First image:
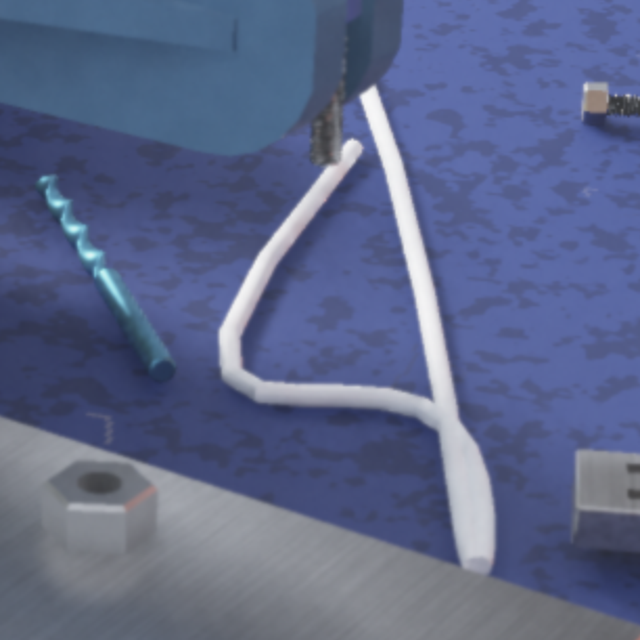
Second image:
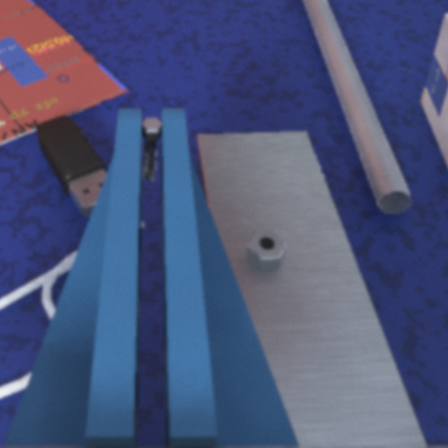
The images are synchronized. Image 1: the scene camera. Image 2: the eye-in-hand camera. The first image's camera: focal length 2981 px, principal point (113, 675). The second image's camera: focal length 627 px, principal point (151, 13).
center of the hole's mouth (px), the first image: (99, 482)
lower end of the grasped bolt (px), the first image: (325, 160)
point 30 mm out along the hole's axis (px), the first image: (105, 158)
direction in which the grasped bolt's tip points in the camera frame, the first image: [0.01, 0.83, 0.56]
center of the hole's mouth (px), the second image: (266, 243)
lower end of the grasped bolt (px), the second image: (148, 177)
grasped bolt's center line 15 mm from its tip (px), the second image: (151, 130)
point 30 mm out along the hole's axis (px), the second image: (279, 156)
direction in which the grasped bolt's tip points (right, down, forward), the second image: [-0.04, 0.86, 0.51]
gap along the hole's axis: 20.8 mm
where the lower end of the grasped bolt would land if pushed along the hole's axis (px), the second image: (149, 235)
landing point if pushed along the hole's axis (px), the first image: (313, 369)
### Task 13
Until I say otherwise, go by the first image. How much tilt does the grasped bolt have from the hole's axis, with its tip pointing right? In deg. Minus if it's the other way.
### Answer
1
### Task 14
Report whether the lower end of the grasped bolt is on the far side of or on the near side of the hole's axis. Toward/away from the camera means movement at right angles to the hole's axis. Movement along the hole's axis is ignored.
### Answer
far side
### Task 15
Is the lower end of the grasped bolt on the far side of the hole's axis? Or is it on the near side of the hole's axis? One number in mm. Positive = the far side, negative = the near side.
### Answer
23.8
